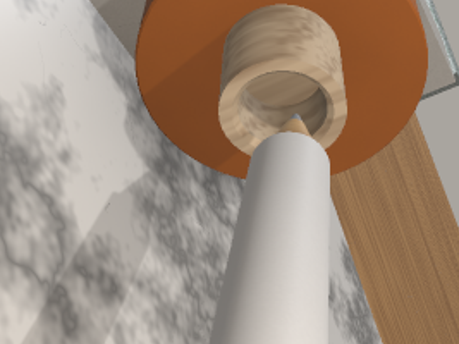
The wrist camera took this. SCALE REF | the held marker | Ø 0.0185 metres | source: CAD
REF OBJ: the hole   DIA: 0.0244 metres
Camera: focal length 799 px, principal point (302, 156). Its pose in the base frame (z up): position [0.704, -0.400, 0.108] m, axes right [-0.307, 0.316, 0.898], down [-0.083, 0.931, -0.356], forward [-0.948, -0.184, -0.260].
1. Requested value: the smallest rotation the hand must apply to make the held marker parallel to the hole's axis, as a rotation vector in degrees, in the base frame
[-2, 2, 15]
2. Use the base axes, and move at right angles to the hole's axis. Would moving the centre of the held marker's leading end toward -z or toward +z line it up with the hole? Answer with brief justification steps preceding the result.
Move to the right ≈ -3.5 mm, along [-0.32, 0.28, 0.90]
Move away from the viewer ≈ 2.0 mm, along [-0.68, 0.60, -0.43]
z: -3.5 × 0.9 + 2.0 × -0.43 = -4.0 mm
Answer: -z
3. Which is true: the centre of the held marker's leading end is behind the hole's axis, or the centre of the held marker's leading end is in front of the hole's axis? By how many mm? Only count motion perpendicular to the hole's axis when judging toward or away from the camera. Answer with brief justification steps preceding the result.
Leading end at (296, 117), hole at (282, 113)
Gap along the axis ≈ 4.4 mm
Pushed straight in, it lands at (295, 107)
Its miss has a component of 5.9 px toward the viewer
Scale that way ≈ 2.99 px/mm
Offset = 5.9 / 2.99 = 2.0 mm
Answer: in front, 2.0 mm
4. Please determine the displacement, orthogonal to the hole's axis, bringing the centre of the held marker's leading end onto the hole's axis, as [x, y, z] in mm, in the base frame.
[-0.2, 0.2, -4.0]
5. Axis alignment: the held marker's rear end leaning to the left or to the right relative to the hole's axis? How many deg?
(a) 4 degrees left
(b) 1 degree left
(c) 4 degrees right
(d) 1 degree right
a
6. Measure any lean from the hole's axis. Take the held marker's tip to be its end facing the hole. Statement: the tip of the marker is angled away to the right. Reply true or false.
true
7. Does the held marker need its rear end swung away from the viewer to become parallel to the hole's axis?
yes
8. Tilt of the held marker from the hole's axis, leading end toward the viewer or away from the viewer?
away
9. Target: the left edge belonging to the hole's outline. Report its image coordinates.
(237, 114)
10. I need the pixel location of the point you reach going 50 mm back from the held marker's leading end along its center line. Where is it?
(285, 207)
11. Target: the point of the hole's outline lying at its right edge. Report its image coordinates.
(327, 112)
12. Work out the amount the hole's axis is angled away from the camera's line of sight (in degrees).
37 degrees
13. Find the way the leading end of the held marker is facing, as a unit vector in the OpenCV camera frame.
[0.04, -0.42, 0.91]
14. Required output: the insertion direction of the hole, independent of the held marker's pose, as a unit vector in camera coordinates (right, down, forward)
[-0.03, -0.64, 0.77]
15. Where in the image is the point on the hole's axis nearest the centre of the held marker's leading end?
(283, 123)
